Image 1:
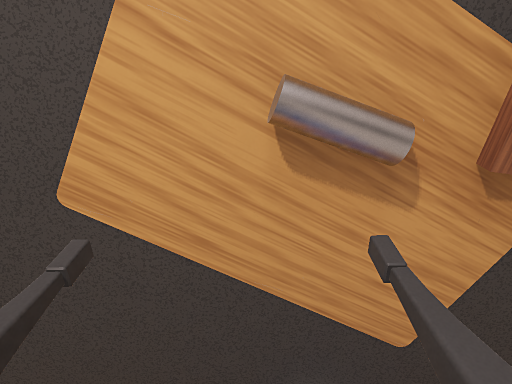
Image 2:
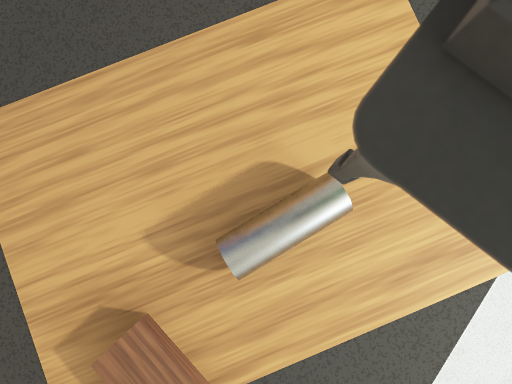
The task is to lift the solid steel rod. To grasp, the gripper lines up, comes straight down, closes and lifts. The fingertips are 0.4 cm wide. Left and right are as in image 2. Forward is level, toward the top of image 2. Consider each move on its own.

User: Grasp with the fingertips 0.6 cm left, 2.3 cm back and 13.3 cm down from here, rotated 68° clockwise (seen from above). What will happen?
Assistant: It slips out as the fingers close.

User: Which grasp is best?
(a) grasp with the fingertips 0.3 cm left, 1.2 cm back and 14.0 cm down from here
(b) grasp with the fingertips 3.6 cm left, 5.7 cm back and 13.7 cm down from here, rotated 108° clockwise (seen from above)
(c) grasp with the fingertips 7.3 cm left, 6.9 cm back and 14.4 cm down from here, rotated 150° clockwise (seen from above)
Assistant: (b)

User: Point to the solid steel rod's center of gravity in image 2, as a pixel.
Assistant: (283, 225)

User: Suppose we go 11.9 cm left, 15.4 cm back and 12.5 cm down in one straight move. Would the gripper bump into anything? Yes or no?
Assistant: No
